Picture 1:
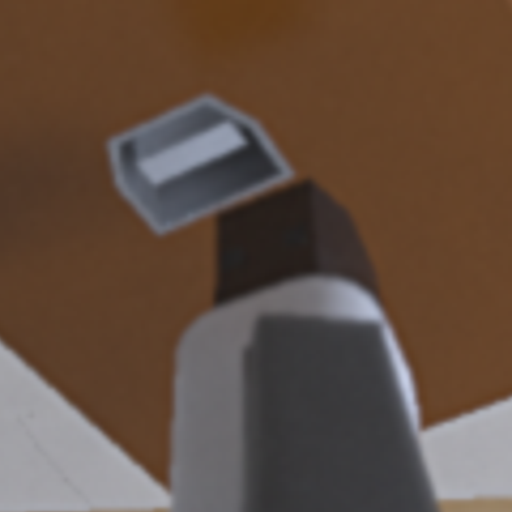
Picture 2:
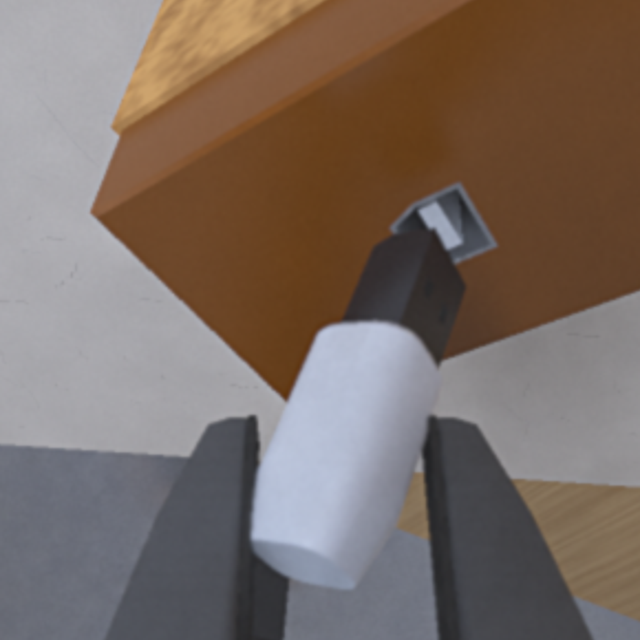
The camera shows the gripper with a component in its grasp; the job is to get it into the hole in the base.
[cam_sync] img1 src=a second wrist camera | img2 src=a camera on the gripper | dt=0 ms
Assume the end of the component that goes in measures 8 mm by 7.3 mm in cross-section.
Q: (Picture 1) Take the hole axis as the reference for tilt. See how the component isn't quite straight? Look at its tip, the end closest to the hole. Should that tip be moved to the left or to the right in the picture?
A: Left
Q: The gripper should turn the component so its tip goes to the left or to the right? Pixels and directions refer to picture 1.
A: So the tip goes to the left.
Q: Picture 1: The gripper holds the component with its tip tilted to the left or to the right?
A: The tip is tilted to the right.
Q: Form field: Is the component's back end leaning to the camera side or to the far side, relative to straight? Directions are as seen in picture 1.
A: The back end leans 18° to the camera side.
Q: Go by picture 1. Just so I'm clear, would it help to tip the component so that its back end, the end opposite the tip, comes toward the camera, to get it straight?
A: No
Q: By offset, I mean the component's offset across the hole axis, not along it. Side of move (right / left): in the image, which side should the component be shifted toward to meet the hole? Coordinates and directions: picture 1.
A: Left
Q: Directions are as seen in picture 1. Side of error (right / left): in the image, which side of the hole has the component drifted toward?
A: Right
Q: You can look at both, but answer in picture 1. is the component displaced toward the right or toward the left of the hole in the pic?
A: toward the right
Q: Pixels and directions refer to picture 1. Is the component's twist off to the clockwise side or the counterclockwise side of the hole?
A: clockwise
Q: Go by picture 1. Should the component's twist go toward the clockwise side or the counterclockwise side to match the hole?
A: counterclockwise
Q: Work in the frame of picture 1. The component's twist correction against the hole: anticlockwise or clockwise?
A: The twist correction is anticlockwise.
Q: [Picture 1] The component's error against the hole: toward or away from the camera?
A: Toward
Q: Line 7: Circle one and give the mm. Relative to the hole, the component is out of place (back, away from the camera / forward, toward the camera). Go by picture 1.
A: Forward, toward the camera, 2.0 mm
